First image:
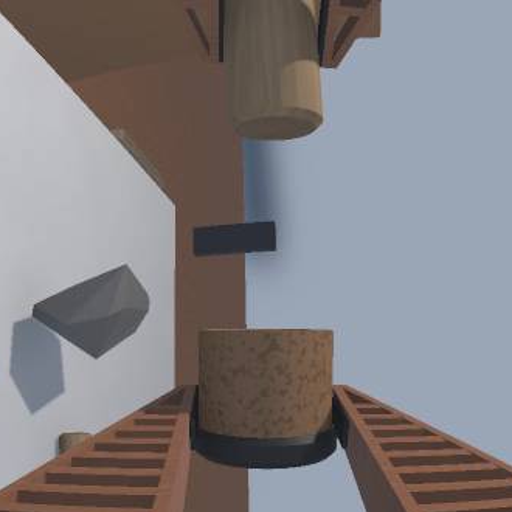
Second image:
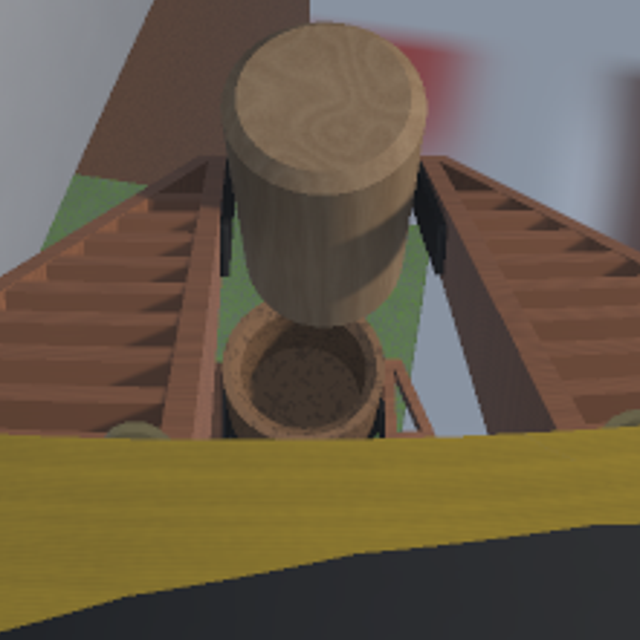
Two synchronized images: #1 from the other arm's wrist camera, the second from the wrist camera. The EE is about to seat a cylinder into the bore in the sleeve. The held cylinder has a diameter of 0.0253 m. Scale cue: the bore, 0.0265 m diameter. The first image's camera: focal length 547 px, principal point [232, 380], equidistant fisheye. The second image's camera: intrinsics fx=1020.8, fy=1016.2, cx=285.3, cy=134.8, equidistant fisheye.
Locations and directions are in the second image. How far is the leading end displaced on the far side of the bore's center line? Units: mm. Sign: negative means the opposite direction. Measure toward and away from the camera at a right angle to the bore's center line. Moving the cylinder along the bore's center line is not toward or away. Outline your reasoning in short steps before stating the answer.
The second image: leading end at [324, 258], bore at [303, 366]
The first image: leading end at [275, 129], bore at [265, 329]
Let g be the gap along the axis, d the offset away from the second image's camera, and s the offset to the right in the second image
s ≈ 2.7 mm
In the second image it looks 17.6 mm out along the axis: 0.34 g + 0.94 d - 0.02 s = 17.6
In the first image it looks 52.7 mm out along the axis: 1.0 g + 0.02 d = 52.7
Solving: g = 52.7 mm, d = -0.3 mm
Final answer: -0.3
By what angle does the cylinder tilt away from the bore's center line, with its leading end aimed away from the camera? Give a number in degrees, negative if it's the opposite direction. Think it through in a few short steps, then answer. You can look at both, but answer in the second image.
If it were straight, the cylinder would be seen about 26° from end-on
It's seen about 24° from end-on
Its tail end leans 26 - 24 = 2° towards the camera, so its leading end points away from the camera
Final answer: 2
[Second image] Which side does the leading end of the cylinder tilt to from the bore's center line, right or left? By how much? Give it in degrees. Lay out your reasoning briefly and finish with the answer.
Leading end at [324, 258]
30 mm back along its center line: [324, 169]
If it were straight, that would be at [331, 162]
The difference has a component of 6.7 px left
At about 7.32 px/mm, that's 6.7 / 7.32 = 0.9 mm
Its tail end leans asin(0.9 / 30) = 2° that way, so its leading end points right
Final answer: 2° right
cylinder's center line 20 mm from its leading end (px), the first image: [271, 61]
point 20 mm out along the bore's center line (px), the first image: [265, 251]
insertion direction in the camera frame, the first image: [0.00, 0.99, 0.11]
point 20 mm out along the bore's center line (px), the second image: [305, 330]
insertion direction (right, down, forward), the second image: [0.00, 0.55, 0.84]
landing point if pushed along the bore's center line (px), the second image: [316, 368]
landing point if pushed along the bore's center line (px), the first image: [276, 329]
